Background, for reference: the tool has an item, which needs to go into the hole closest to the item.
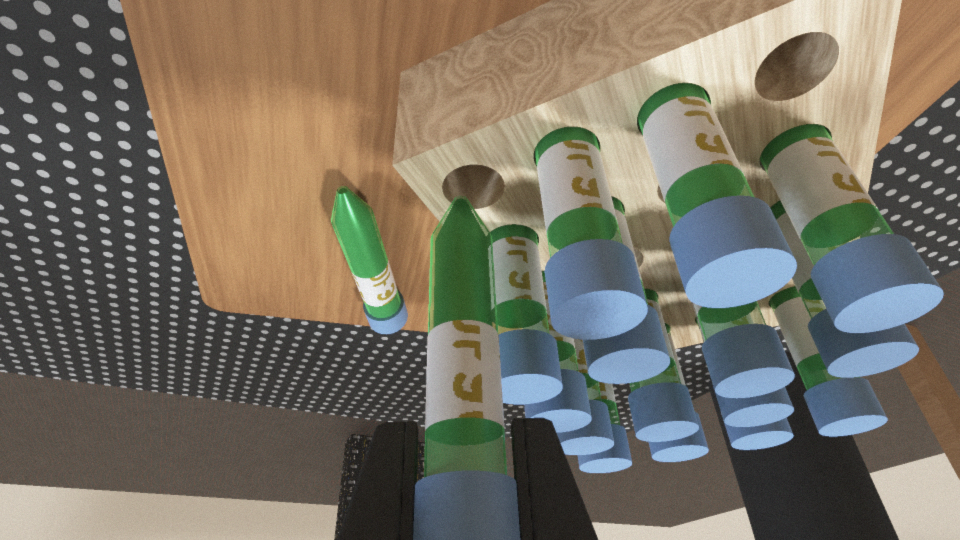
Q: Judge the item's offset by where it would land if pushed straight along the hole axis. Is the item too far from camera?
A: Yes
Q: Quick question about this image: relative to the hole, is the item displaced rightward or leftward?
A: It's displaced leftward.
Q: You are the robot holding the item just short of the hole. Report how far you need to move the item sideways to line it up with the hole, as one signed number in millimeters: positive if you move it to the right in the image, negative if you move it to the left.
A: +3.7 mm
